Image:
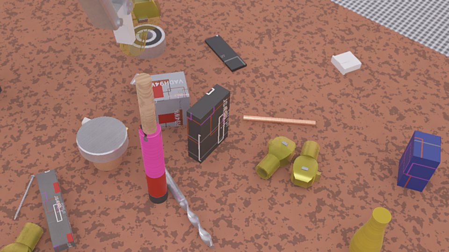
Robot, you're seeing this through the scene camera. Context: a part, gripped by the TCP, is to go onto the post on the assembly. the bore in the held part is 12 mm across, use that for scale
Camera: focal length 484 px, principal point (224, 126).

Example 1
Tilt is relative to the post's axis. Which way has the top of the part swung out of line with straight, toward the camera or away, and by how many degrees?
Toward the camera, 12.3°
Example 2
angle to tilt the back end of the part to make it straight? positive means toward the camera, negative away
-12.3°
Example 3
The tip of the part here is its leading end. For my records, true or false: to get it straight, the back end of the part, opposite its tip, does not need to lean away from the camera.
False
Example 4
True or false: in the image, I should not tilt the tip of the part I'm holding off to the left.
True
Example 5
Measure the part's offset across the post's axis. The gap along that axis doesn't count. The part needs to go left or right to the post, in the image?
Right
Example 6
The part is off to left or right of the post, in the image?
Left
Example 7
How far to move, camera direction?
8.4 mm toward the camera.
